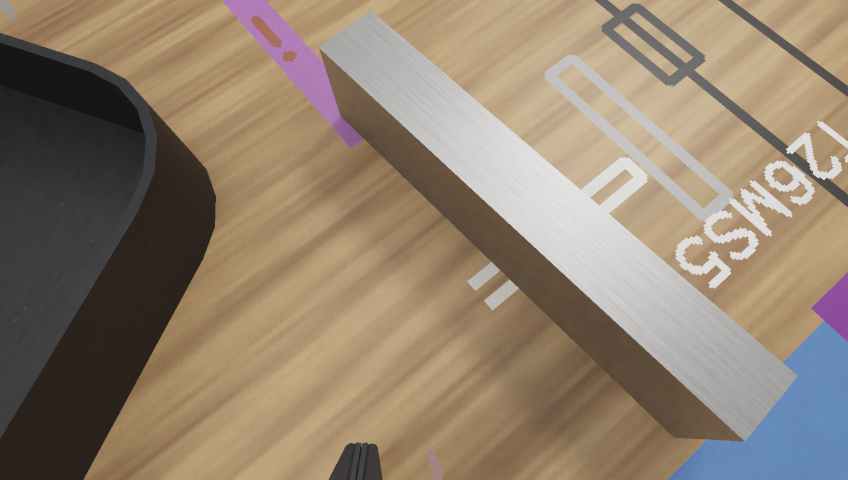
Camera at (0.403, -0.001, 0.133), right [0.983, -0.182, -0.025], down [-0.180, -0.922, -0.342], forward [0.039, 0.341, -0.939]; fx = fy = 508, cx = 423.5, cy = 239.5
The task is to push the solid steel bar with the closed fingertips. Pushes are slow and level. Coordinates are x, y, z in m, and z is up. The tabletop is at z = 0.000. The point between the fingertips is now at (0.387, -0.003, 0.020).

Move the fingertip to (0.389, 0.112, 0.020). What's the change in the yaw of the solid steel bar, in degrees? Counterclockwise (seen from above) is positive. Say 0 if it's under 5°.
0

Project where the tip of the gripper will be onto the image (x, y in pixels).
(312, 17)
